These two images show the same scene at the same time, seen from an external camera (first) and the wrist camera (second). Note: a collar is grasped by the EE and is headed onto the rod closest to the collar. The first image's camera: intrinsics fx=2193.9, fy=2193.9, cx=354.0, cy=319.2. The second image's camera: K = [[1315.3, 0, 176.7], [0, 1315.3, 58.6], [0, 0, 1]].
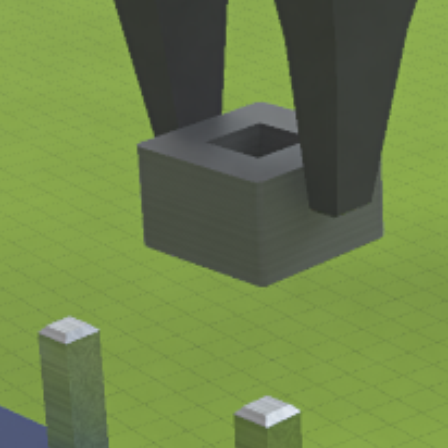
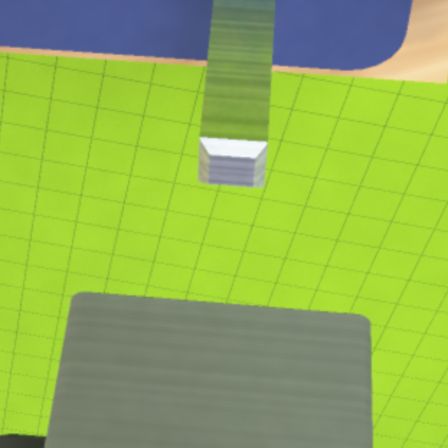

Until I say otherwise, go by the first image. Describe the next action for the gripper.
It's lined up and straight, so guide it straight on.
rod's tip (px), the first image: x=266, y=405
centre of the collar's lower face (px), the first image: x=264, y=241
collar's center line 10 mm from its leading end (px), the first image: x=260, y=177
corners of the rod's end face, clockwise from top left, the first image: x=244, y=406, x=266, y=395, x=289, y=404, x=266, y=415
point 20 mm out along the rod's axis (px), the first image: x=260, y=284
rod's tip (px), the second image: x=231, y=171
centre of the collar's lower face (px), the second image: x=215, y=382
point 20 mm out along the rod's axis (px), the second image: x=219, y=328
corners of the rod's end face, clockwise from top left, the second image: x=209, y=154, x=255, y=157, x=253, y=187, x=208, y=184
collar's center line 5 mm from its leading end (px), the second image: x=211, y=431
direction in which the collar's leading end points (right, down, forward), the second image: [0.09, -0.70, 0.71]
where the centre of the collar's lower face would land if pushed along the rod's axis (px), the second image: x=232, y=164
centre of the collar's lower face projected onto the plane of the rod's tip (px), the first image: x=271, y=403

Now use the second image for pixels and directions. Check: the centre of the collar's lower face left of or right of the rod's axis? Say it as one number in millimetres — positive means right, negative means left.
0.1

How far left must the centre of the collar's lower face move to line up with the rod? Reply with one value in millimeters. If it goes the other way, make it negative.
0.1
